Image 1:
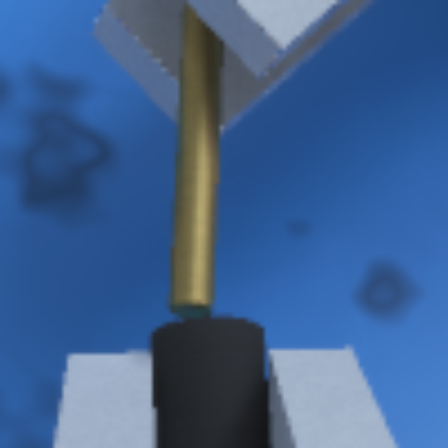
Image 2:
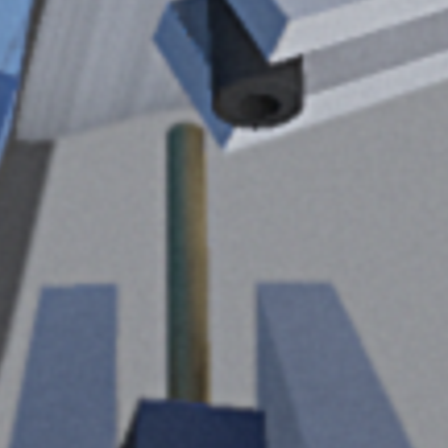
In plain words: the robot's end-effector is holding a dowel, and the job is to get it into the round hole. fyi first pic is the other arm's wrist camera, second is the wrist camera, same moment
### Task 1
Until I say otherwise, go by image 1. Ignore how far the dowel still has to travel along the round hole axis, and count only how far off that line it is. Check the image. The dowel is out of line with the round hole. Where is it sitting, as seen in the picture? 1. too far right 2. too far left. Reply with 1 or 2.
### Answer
2
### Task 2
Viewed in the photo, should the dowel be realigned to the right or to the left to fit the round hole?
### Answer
Right
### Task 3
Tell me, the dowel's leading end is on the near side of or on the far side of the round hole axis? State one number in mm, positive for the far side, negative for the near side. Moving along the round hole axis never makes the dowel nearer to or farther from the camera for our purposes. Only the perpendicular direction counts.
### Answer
8.6
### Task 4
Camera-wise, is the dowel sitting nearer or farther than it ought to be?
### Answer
farther
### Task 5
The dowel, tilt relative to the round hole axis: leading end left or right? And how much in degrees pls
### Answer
left, 5°
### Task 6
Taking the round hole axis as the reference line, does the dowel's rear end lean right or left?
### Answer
right
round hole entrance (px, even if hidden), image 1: x=206, y=330
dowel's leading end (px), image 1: x=190, y=313
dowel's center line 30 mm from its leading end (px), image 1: x=202, y=48
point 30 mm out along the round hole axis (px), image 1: x=191, y=46
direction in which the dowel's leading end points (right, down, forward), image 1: [-0.03, 0.93, -0.37]
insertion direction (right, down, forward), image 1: [0.06, 0.94, -0.33]
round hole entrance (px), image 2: x=258, y=106
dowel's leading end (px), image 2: x=185, y=131
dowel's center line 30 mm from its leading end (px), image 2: x=188, y=353
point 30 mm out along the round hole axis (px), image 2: x=270, y=334
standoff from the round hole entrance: 4.2 mm
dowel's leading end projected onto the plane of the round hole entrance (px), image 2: x=185, y=102
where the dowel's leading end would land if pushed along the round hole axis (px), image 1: x=192, y=352
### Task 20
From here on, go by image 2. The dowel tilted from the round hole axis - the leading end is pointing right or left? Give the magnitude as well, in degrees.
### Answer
0°
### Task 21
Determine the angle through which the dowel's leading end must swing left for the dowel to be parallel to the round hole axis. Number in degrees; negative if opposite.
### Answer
0
